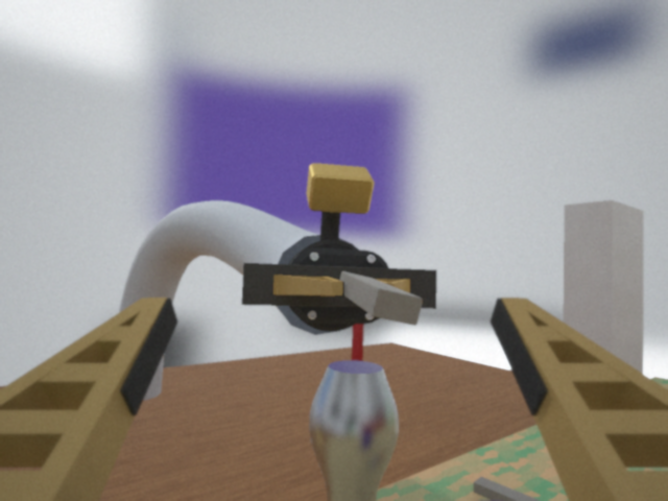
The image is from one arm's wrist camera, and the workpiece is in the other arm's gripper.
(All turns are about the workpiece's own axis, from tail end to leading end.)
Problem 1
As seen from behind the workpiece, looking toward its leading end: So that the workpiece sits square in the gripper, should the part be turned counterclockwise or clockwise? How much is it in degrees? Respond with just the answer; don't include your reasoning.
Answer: 11.0° clockwise

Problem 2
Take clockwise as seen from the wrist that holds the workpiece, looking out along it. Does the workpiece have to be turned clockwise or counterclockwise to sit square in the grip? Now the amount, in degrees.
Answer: 11.0° clockwise

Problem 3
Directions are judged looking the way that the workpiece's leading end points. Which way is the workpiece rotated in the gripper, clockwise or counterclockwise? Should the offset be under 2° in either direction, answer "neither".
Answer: counterclockwise
